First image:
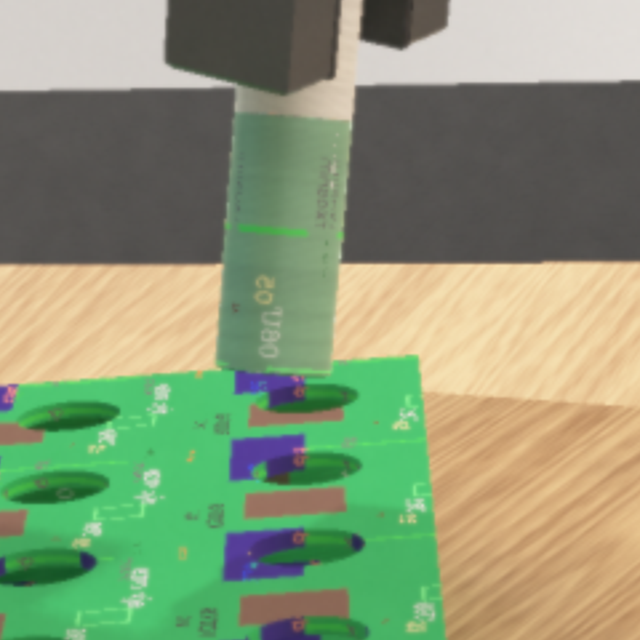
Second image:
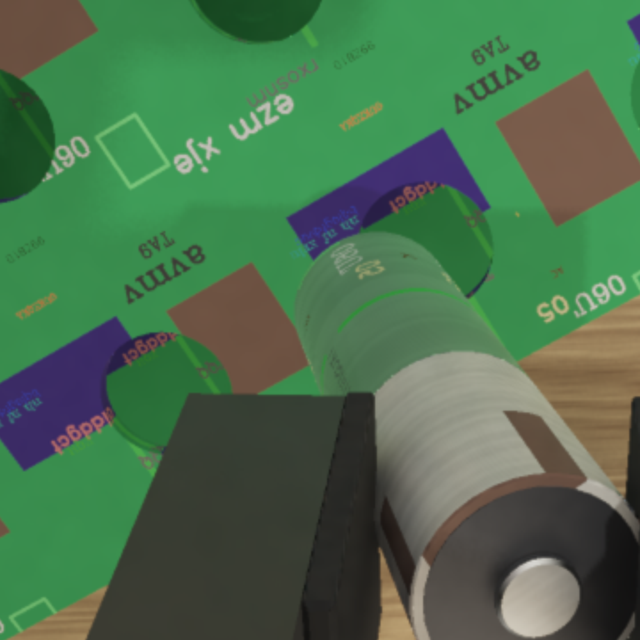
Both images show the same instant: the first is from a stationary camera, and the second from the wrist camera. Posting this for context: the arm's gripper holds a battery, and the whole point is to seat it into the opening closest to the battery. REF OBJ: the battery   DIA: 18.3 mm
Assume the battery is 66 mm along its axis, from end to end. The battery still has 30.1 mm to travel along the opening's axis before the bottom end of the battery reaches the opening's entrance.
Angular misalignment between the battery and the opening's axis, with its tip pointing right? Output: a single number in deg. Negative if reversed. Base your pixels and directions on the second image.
-15.6
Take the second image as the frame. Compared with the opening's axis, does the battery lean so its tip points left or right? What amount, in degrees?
Left, 15.6 degrees
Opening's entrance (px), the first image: (307, 547)
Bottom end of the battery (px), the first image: (272, 372)
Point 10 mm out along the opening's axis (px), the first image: (302, 487)
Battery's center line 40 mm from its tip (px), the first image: (293, 115)
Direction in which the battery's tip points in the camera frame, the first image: [-0.08, 0.99, 0.10]
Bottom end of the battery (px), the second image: (373, 307)
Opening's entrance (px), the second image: (425, 248)
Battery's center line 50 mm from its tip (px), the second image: (482, 498)
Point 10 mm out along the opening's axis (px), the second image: (420, 268)
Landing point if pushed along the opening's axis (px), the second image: (394, 240)
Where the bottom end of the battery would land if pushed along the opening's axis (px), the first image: (287, 554)
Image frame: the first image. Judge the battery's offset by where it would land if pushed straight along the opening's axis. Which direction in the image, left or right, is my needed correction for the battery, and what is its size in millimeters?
Right, 3 mm
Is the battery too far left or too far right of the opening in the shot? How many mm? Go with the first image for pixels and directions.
Left, 3 mm
